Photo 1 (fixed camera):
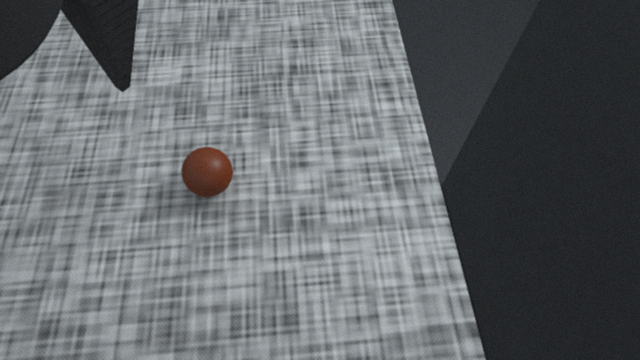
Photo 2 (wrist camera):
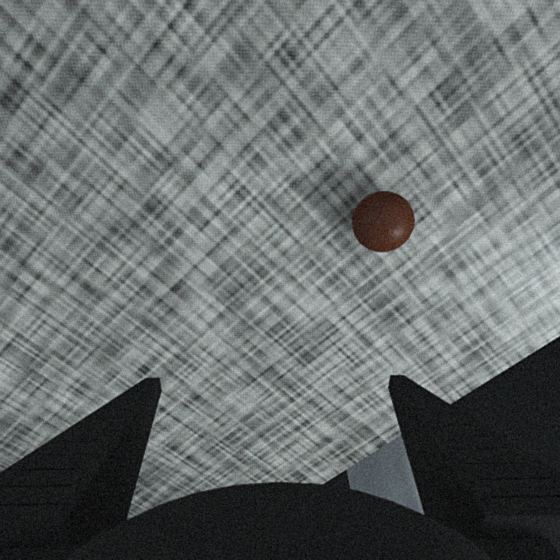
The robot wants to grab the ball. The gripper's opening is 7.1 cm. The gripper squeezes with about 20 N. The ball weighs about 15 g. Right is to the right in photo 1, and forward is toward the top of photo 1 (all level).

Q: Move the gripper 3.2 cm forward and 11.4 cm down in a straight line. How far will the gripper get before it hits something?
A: About 11.1 cm
